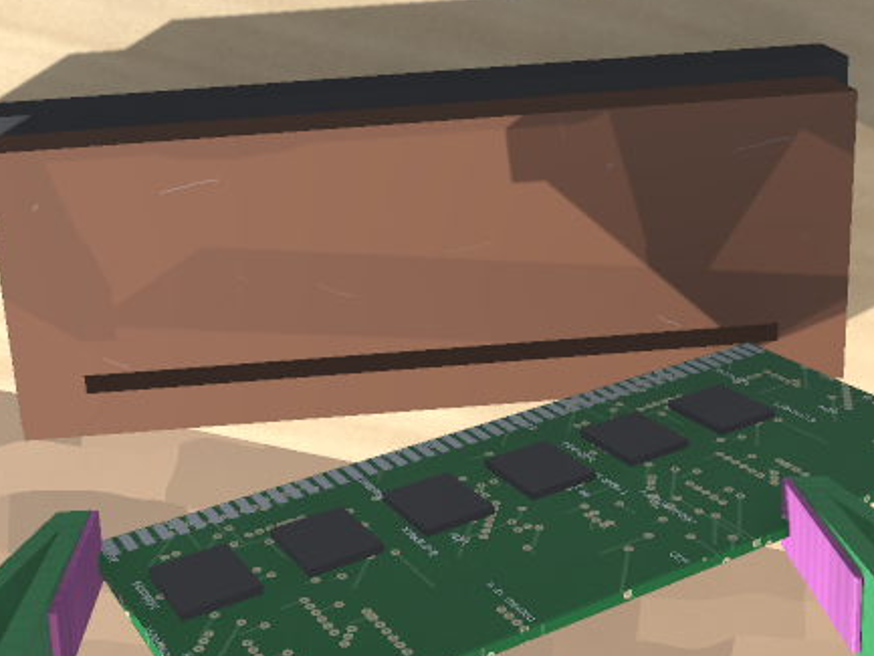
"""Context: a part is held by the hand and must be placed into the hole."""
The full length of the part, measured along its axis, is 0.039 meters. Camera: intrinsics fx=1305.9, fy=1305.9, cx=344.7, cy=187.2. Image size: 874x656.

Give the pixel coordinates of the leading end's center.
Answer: x=460, y=435
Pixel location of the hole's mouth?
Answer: x=433, y=358
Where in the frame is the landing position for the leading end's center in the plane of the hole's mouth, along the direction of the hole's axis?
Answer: x=441, y=364
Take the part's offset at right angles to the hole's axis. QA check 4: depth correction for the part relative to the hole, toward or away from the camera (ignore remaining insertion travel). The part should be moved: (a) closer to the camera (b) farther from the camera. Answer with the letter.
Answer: a
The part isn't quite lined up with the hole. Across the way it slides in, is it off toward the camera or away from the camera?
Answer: away
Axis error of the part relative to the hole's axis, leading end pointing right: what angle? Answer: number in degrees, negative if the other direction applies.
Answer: -26
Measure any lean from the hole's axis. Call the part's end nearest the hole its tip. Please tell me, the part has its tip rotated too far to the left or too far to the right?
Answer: Too far to the left.
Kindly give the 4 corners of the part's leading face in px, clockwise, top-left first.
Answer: x=108, y=537, x=734, y=345, x=734, y=356, x=110, y=550
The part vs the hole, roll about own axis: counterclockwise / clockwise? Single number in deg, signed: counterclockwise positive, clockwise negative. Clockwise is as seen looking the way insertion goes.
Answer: -1
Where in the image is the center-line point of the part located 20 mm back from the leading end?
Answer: x=556, y=501
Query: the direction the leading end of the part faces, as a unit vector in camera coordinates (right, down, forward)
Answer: [-0.47, -0.21, 0.86]
